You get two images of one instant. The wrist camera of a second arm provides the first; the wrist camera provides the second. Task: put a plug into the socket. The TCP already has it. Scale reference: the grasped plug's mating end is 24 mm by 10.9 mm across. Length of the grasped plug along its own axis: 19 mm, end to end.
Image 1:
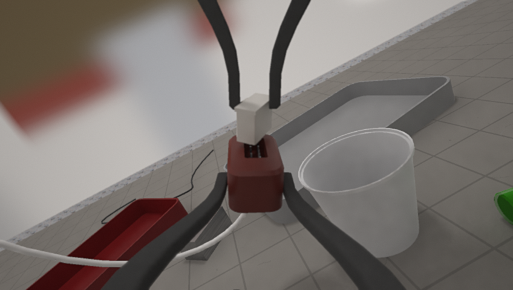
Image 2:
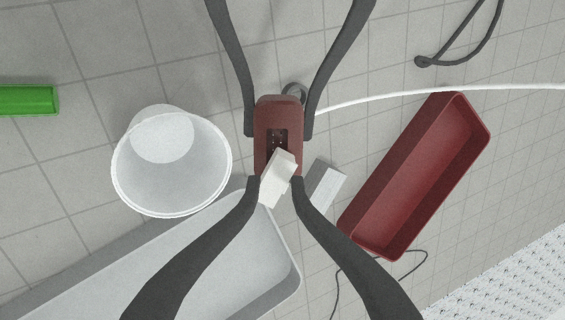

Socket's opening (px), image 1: (254, 147)
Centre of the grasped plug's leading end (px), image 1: (254, 134)
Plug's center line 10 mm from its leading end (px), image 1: (255, 117)
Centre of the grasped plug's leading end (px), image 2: (275, 170)
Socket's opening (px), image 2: (276, 150)
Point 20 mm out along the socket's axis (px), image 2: (276, 164)
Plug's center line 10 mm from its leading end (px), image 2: (275, 176)
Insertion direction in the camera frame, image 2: [-0.01, -0.35, 0.94]
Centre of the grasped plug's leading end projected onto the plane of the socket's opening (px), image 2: (275, 167)
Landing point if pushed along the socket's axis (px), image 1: (254, 139)
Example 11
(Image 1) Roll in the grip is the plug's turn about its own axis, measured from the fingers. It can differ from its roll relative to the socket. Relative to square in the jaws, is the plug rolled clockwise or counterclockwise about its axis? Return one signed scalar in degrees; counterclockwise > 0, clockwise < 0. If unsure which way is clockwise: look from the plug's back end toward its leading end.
-27
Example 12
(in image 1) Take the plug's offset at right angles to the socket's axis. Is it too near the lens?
No
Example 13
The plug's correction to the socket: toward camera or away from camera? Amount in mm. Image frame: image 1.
Toward camera, 9.7 mm.
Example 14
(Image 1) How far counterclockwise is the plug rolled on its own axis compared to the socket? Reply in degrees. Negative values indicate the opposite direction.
-27
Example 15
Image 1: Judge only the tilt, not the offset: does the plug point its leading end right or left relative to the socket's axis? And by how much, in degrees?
Left, 1°
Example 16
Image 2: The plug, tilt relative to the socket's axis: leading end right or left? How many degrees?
Right, 1°
